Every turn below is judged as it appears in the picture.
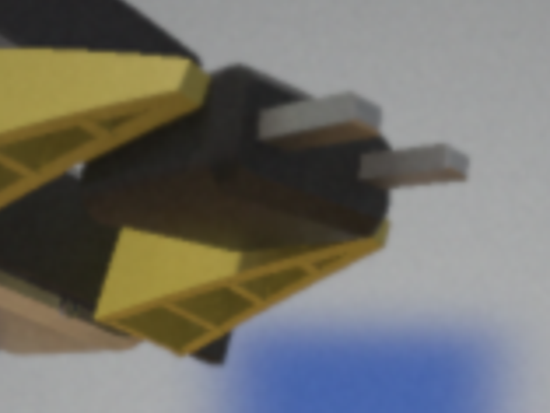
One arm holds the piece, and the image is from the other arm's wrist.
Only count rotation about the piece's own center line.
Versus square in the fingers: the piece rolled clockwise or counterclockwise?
counterclockwise
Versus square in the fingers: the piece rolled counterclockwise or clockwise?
counterclockwise
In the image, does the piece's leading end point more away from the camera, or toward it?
toward
